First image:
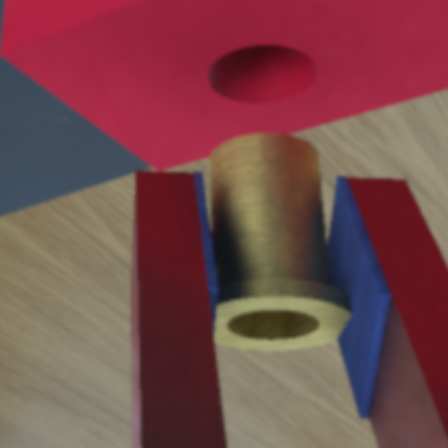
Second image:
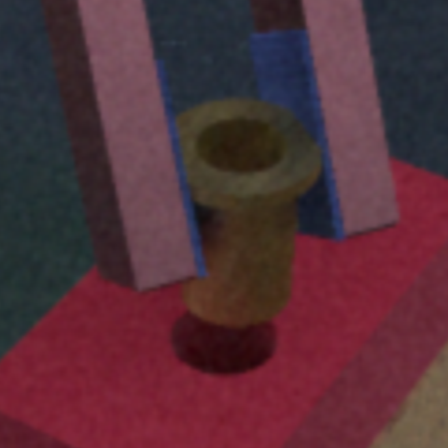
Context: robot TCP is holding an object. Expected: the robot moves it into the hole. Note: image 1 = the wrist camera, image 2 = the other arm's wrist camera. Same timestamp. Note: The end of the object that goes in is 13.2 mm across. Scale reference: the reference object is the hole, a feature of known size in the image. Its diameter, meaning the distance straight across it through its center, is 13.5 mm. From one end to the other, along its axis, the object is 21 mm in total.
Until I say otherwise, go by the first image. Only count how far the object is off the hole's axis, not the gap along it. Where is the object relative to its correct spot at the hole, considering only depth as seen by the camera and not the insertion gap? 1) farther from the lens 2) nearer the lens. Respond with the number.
1
